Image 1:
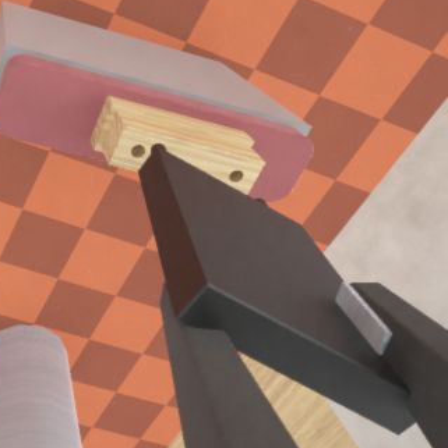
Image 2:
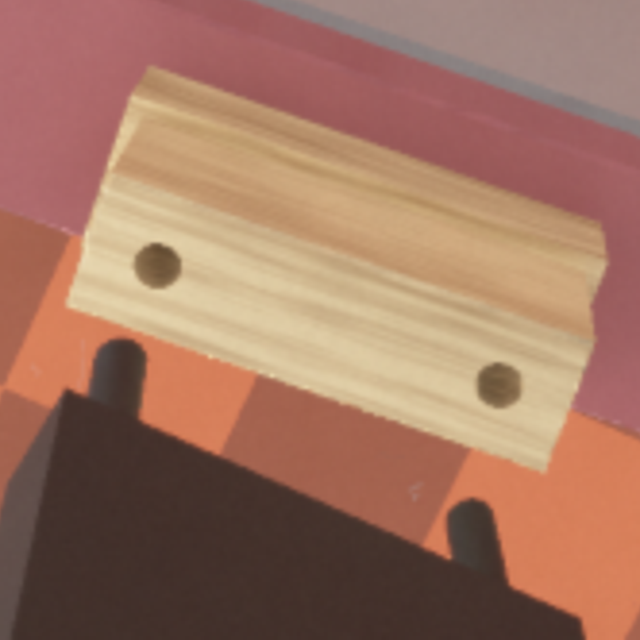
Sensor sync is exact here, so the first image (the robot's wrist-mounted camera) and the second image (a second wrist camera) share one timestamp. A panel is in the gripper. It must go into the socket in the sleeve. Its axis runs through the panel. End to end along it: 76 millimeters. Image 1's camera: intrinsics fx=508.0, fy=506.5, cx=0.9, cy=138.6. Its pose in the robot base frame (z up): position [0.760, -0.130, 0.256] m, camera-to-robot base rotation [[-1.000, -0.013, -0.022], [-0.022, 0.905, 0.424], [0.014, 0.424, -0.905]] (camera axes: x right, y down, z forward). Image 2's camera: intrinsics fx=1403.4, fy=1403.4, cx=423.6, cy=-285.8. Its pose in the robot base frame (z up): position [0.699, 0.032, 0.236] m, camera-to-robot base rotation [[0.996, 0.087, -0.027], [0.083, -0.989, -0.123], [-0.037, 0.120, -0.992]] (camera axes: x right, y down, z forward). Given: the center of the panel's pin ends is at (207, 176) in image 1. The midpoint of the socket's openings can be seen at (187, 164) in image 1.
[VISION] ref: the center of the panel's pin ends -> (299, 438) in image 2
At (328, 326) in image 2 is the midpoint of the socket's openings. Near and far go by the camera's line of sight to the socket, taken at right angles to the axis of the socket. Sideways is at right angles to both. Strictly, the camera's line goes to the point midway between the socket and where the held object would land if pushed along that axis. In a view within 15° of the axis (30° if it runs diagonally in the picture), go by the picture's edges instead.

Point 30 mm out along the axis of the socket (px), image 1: (223, 211)
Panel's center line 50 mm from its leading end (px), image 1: (259, 273)
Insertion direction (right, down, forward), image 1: [-0.01, -0.42, 0.91]
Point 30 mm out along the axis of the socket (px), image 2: (289, 529)
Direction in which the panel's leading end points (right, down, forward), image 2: [-0.11, -0.17, 0.98]
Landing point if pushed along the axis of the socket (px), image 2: (316, 351)
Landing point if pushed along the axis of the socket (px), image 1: (192, 156)
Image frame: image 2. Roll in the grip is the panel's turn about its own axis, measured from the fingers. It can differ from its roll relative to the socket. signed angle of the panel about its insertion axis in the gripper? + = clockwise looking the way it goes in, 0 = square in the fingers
+27.2°
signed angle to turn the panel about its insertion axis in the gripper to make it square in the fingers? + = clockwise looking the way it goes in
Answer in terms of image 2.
-27.2°
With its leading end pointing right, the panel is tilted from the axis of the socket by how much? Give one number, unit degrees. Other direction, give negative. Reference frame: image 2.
-8.9
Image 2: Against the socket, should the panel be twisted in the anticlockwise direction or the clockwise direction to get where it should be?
anticlockwise
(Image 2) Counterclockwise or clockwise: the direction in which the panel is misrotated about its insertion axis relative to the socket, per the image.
clockwise
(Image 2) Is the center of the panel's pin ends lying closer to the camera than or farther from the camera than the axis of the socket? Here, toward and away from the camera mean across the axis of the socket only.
Farther
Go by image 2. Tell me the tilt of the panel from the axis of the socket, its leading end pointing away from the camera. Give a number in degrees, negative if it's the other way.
-1.6
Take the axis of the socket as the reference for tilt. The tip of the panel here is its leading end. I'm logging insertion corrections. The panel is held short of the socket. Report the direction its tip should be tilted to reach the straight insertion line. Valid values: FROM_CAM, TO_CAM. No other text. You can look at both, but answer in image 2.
FROM_CAM
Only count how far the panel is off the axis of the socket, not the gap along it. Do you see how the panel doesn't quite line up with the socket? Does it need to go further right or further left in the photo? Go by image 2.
It needs to go further right.
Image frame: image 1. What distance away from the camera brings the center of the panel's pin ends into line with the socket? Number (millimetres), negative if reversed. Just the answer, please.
1.6
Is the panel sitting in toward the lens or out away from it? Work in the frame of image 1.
in
